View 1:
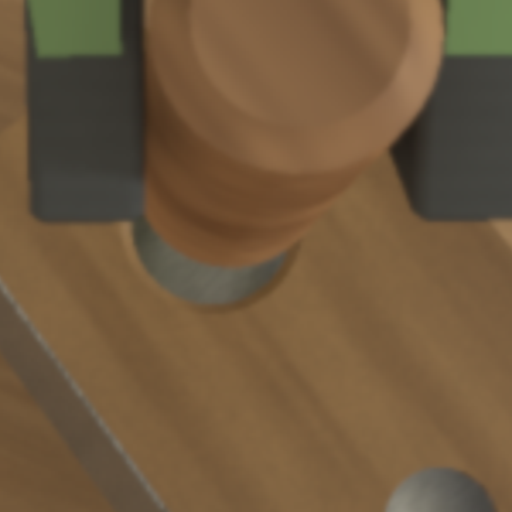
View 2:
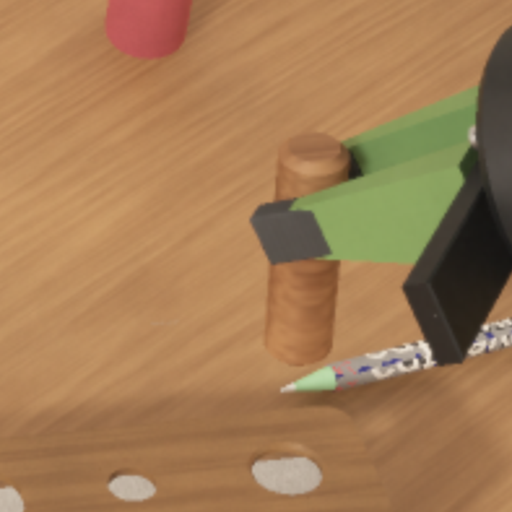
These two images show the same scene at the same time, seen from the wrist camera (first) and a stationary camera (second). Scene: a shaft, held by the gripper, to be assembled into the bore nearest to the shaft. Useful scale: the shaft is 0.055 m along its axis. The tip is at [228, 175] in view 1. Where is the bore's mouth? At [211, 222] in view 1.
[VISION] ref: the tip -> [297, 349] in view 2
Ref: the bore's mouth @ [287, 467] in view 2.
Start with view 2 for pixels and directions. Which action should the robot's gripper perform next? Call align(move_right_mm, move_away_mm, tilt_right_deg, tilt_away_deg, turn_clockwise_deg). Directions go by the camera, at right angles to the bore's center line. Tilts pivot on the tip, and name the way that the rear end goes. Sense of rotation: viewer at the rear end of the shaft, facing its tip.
align(1.0, -0.3, 1, 1, 0)
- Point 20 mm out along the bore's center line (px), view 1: [220, 190]
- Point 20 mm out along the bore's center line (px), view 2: [295, 400]
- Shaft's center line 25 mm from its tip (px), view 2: [304, 260]
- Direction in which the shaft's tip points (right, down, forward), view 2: [0.04, 0.81, 0.59]
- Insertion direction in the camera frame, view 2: [0.01, 0.81, 0.59]
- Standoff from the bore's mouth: 34.2 mm
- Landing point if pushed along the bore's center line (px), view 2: [283, 466]
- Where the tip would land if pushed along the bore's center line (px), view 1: [212, 232]
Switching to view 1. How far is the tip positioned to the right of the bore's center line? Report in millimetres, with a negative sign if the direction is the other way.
0.0
